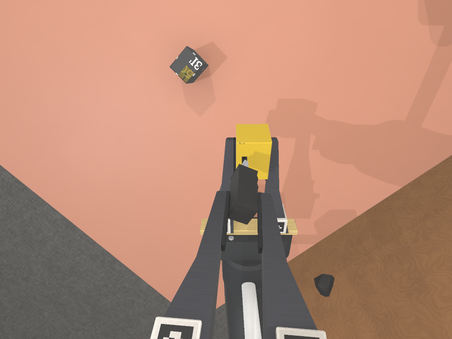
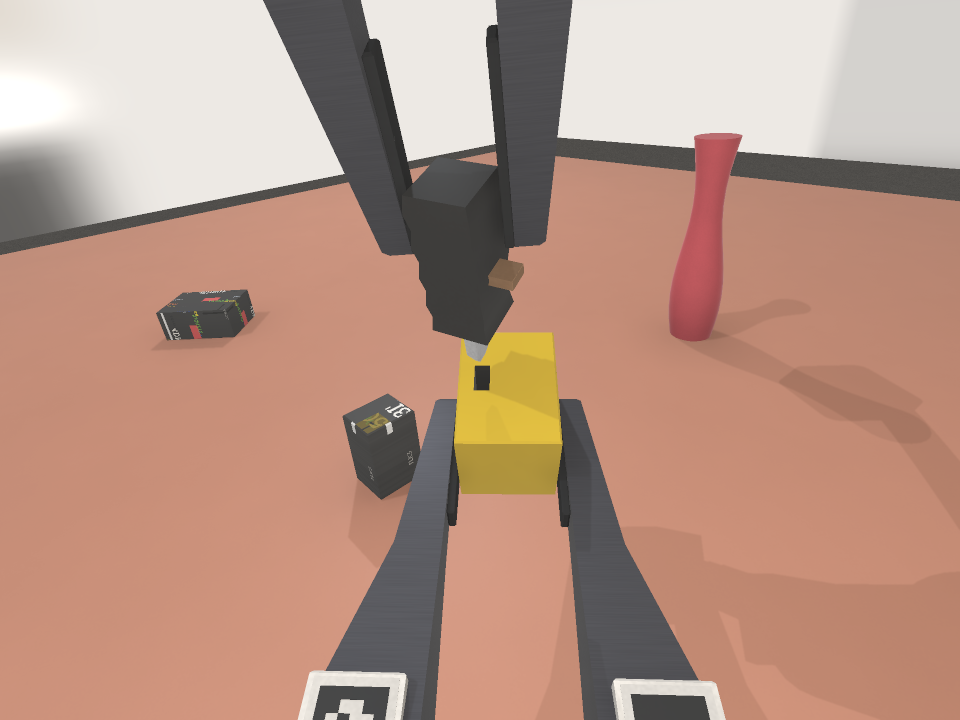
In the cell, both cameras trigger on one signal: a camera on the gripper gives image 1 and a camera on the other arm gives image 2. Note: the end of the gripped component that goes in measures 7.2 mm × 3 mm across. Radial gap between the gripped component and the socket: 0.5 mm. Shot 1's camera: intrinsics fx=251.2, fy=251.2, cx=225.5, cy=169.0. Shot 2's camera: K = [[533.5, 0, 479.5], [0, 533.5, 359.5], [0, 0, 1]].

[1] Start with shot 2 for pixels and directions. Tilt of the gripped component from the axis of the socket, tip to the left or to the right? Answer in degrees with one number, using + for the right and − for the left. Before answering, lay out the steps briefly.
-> Tip at (480, 356)
30 mm back along its center line: (465, 265)
If it were straight, that would be at (474, 264)
The difference has a component of 9.8 px to the left
At about 4.73 px/mm, that's 9.8 / 4.73 = 2.1 mm
Its rear end leans asin(2.1 / 30) = 4° that way, so its tip points to the right
Answer: 4
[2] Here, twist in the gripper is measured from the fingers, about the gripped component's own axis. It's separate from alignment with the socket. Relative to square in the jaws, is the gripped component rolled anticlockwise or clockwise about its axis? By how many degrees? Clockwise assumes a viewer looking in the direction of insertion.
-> Clockwise, 24 deg
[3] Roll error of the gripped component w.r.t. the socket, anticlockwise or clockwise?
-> Clockwise
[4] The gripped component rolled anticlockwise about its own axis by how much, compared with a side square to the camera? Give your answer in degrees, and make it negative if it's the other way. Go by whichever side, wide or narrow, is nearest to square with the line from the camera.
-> -33
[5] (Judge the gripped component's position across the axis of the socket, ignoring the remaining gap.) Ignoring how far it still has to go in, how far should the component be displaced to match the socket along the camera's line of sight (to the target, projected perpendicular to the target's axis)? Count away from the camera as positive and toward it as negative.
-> -3.1 mm
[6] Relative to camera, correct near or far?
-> Near
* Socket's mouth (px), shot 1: (244, 160)
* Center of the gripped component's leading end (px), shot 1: (244, 161)
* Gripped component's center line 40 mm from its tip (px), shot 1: (242, 202)
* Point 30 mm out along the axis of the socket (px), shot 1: (246, 188)
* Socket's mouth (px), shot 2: (482, 377)
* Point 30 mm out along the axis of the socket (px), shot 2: (476, 290)
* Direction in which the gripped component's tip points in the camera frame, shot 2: [0.11, 0.64, 0.76]
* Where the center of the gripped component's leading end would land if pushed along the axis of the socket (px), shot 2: (481, 368)
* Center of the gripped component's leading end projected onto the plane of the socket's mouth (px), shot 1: (244, 157)
